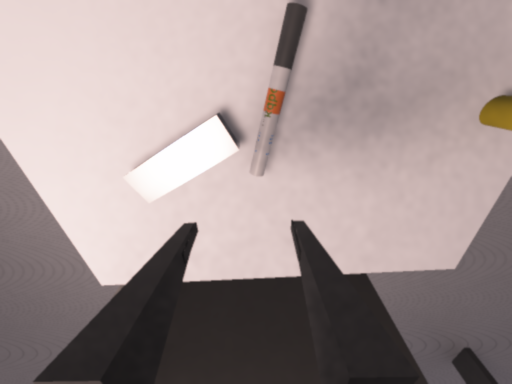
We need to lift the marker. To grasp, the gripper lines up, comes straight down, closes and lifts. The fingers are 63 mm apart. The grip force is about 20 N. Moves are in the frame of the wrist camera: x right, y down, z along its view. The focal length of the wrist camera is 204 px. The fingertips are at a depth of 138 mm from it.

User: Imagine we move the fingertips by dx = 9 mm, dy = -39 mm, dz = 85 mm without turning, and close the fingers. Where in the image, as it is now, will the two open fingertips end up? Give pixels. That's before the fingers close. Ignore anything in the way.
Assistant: (228, 178) and (286, 176)

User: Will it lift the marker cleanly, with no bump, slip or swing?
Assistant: No
